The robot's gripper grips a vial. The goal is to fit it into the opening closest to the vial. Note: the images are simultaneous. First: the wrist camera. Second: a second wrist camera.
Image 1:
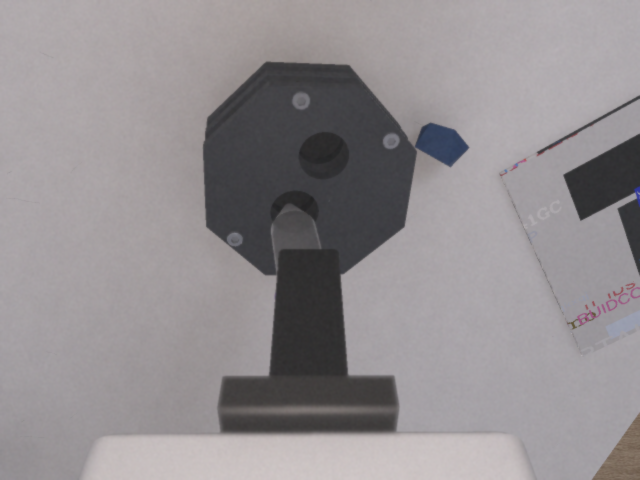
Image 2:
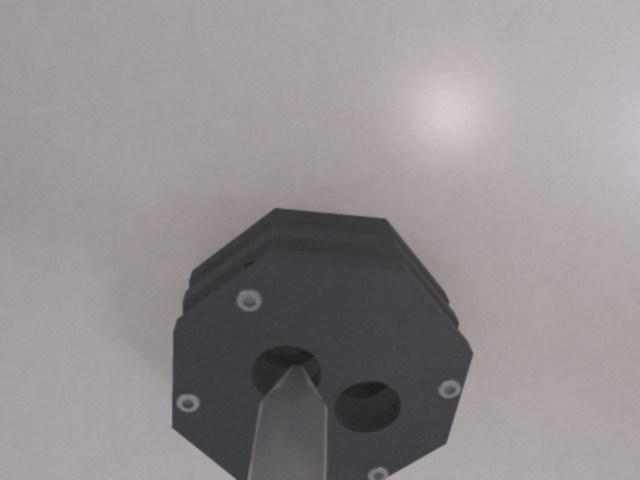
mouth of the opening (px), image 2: (286, 374)
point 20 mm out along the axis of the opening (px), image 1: (298, 238)
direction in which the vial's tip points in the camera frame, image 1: [-0.15, -0.58, 0.80]
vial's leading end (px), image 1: (289, 207)
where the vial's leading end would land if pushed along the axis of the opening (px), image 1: (288, 206)
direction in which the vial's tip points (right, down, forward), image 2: [0.03, -0.47, 0.88]

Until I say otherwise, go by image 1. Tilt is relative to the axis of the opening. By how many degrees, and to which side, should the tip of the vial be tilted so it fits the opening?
1.5° to the right

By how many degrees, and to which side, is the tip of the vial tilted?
1.5° to the left
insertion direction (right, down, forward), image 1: [-0.11, -0.52, 0.85]
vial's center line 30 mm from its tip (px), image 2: (288, 461)

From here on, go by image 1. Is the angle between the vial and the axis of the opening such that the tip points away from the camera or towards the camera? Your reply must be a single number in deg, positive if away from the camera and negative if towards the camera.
-4.3

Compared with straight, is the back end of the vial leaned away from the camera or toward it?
Away from the camera
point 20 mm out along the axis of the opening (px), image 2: (286, 428)

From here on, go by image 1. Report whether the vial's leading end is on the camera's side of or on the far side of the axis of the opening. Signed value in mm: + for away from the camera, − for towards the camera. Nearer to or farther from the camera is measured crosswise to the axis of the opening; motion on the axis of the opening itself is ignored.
-3.0

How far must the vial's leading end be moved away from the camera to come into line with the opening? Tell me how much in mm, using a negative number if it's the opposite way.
3.0
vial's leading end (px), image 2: (297, 370)
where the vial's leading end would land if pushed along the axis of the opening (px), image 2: (297, 367)
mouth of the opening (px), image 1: (294, 212)
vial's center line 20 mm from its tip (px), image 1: (294, 237)
